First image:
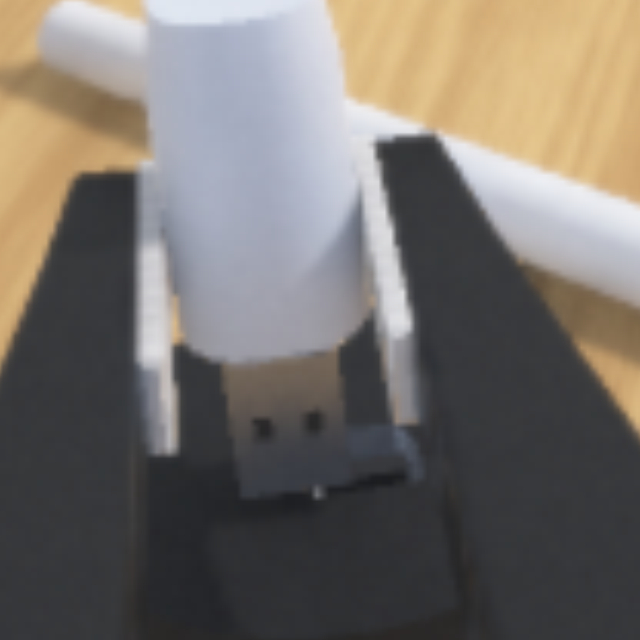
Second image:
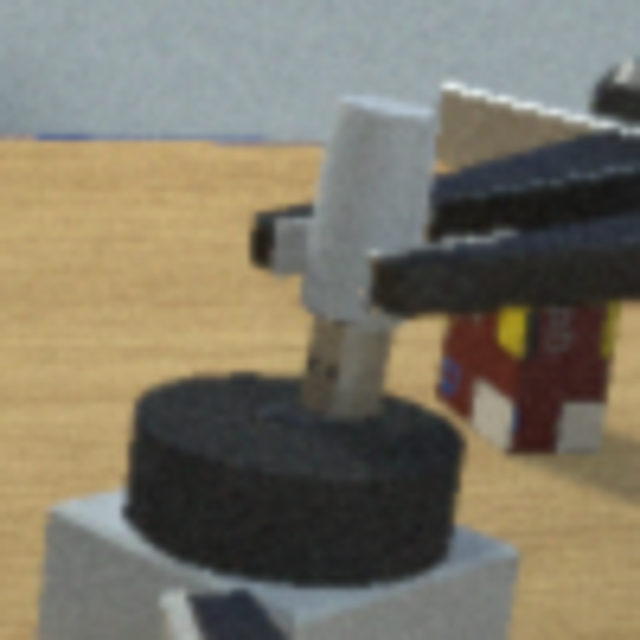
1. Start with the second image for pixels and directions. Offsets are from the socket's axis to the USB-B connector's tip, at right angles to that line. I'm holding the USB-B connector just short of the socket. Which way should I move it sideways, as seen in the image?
Left.
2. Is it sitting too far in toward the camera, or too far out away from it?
Too far in toward the camera
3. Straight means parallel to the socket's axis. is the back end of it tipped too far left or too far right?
right
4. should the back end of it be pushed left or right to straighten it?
left
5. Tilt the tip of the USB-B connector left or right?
Right
